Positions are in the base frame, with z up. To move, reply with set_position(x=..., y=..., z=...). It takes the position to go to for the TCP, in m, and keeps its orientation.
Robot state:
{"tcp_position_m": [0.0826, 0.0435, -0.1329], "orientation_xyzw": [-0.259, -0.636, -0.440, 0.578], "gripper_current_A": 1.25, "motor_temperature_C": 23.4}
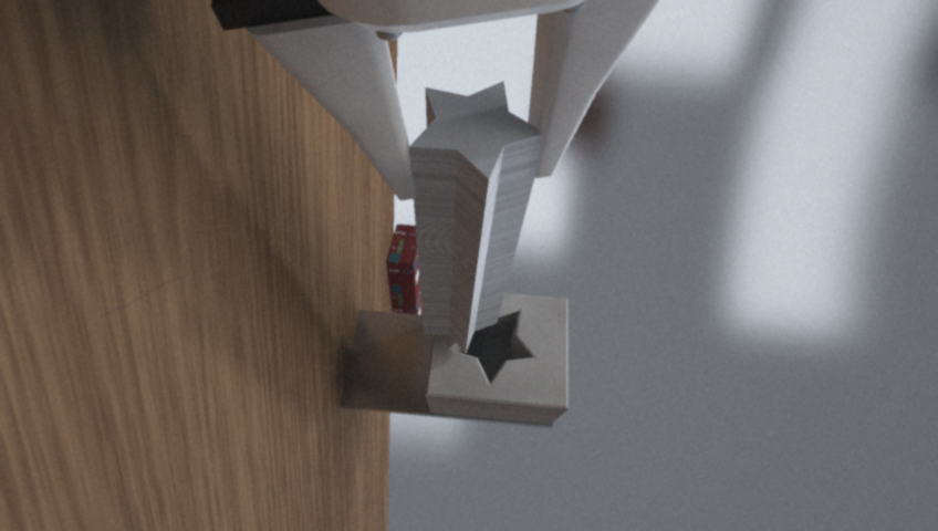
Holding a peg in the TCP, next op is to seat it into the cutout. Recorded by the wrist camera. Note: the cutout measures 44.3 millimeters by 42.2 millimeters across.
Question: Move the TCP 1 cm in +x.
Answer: set_position(x=0.0926, y=0.0435, z=-0.1329)
